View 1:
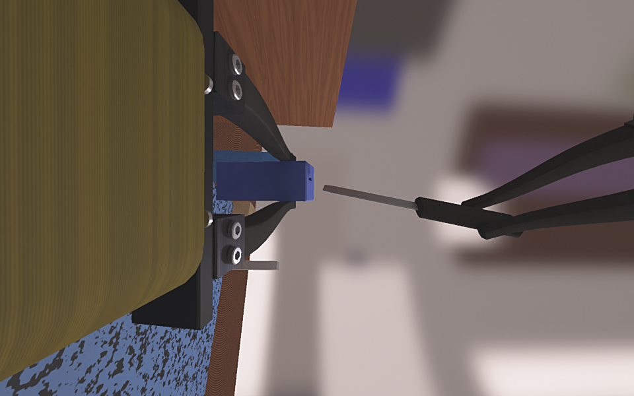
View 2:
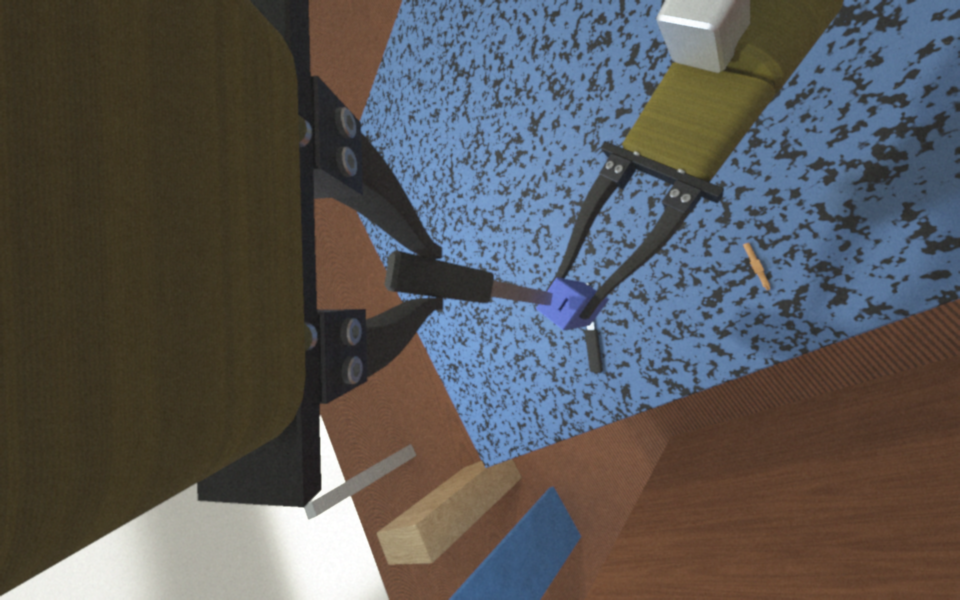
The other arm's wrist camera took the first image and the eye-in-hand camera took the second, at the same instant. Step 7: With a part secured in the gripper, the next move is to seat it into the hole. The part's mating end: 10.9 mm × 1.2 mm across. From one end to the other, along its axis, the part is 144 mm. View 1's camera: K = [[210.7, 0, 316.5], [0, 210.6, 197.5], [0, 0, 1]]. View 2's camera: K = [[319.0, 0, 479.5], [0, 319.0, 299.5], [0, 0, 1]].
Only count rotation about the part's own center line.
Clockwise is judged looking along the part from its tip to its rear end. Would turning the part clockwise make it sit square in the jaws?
yes
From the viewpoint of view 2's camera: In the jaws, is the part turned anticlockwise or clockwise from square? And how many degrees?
8° clockwise
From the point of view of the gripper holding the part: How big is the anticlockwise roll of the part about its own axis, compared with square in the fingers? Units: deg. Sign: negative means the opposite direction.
-8
